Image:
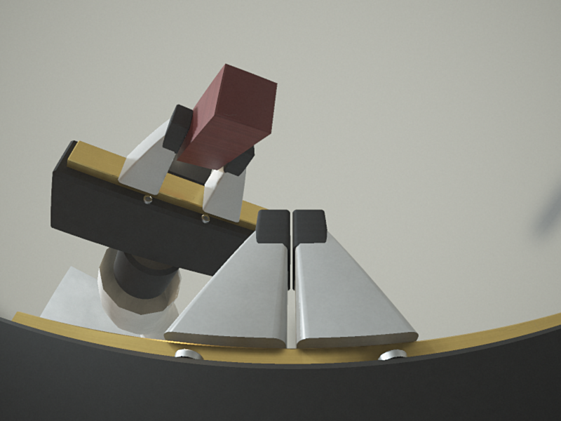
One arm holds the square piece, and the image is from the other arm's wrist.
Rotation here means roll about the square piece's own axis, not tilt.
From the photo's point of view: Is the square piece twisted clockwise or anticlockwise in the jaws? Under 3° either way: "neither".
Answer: anticlockwise
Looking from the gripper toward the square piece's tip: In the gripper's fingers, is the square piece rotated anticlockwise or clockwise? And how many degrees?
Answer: 6.9° clockwise
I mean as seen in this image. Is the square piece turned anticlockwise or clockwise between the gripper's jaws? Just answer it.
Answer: anticlockwise
